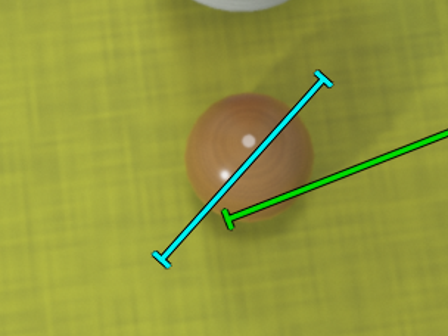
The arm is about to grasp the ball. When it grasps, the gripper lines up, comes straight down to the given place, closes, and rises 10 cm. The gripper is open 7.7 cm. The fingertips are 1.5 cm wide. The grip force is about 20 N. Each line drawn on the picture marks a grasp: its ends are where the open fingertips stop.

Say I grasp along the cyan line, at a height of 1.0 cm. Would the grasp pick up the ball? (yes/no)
yes
